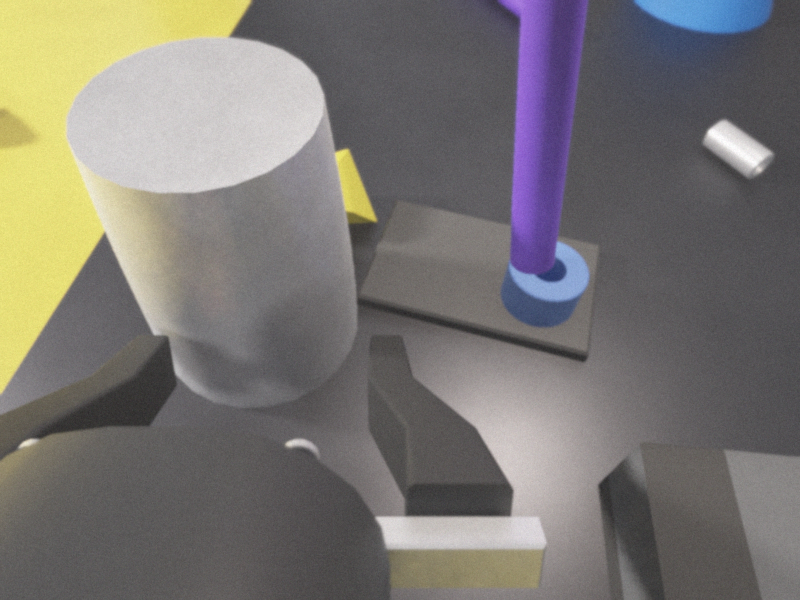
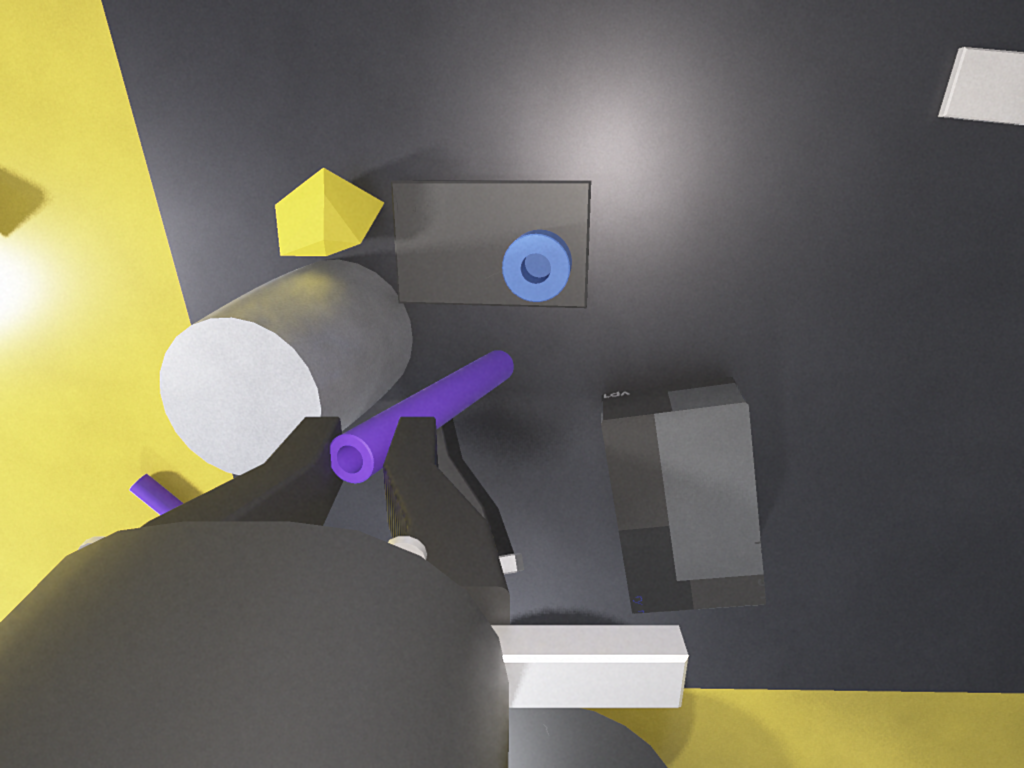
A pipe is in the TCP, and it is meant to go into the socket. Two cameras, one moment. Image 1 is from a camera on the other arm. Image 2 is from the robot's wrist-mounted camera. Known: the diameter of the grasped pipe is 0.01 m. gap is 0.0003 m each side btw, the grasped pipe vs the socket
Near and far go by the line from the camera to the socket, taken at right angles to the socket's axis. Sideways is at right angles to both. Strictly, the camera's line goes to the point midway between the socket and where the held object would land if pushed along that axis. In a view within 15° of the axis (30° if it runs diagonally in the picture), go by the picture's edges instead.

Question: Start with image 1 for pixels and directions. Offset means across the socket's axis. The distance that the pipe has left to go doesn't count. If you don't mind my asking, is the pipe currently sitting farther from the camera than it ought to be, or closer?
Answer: closer

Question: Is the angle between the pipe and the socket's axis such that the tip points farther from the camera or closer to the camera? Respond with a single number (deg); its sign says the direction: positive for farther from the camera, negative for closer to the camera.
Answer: -4

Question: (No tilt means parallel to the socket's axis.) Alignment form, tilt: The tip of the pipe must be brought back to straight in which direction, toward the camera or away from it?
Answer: The tip must be brought back 4° away from the camera.

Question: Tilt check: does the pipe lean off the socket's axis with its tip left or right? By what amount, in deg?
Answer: 11 degrees right

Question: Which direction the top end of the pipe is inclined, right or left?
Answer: It is inclined to the left.
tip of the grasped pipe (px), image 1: x=532, y=259
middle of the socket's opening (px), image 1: x=549, y=268
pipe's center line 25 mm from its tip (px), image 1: x=540, y=165
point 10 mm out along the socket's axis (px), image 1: x=557, y=246
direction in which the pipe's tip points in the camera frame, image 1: [0.12, 0.67, 0.73]
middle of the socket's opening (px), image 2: x=535, y=268
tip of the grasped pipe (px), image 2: x=498, y=365
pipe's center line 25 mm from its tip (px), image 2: x=469, y=383
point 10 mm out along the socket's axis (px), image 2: x=532, y=273
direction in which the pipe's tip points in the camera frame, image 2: [0.31, -0.23, 0.92]
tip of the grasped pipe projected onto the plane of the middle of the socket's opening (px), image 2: x=512, y=339
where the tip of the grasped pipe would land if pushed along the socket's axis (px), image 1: x=506, y=332

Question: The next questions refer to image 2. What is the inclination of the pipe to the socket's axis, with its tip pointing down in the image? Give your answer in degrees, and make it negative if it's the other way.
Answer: +5
